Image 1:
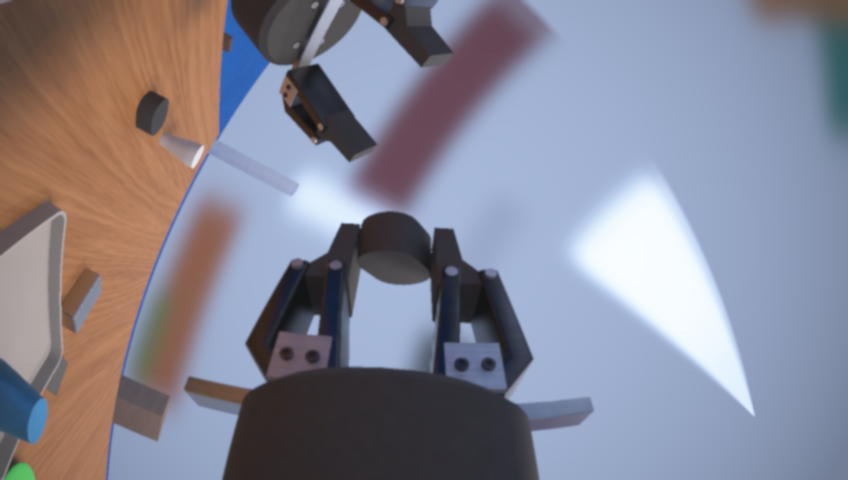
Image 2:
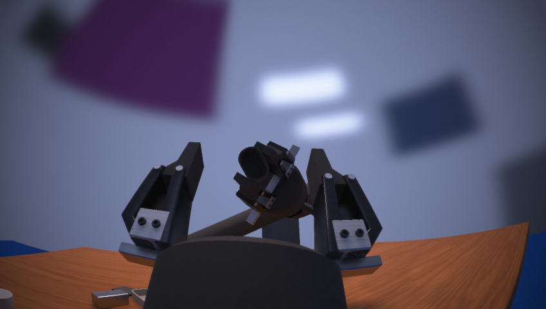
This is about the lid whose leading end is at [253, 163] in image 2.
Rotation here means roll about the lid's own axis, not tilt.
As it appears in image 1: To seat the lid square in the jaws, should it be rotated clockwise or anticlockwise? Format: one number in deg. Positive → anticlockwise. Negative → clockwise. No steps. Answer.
-28.3
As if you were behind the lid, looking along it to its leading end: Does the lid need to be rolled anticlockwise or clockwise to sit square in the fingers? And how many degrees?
Clockwise, 28.3 degrees
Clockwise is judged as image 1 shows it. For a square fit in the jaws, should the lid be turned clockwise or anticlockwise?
Clockwise
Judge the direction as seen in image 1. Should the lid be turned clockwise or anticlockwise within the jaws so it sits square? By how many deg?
Clockwise, 28.3 degrees
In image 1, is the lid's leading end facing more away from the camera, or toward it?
Away
